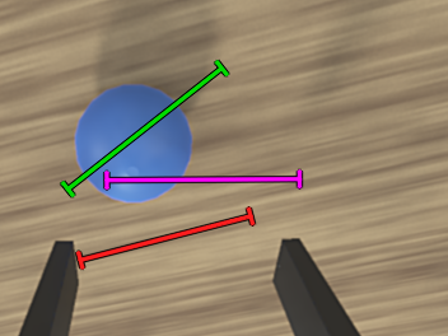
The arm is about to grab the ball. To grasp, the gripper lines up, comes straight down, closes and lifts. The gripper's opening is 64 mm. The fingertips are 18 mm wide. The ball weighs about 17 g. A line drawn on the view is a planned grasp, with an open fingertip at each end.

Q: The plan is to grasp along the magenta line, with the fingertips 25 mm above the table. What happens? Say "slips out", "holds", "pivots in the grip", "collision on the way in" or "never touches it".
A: collision on the way in
